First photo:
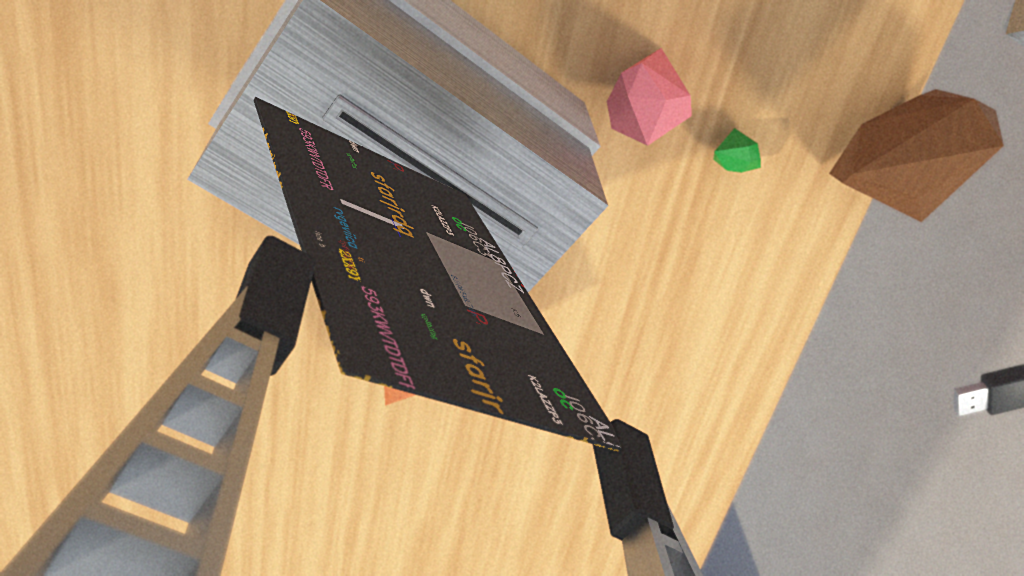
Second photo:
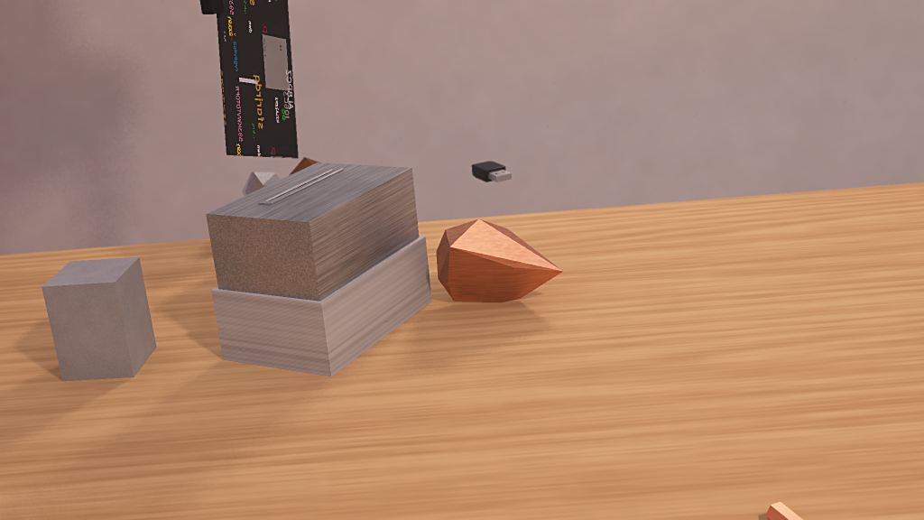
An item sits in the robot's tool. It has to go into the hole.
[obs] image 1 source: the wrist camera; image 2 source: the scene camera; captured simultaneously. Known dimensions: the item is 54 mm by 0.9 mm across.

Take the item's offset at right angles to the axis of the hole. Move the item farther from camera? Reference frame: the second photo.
Yes
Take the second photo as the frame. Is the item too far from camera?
No
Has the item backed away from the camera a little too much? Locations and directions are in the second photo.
No
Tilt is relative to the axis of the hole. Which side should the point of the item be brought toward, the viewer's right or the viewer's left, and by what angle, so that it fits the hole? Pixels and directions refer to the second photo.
The viewer's right, 4°
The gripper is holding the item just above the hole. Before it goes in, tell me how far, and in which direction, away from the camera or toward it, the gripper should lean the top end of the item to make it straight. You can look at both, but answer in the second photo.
17 degrees, toward the camera
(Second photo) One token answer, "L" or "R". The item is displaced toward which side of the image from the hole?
L
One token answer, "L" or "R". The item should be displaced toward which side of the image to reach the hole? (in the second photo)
R
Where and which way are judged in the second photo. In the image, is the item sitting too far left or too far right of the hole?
Left
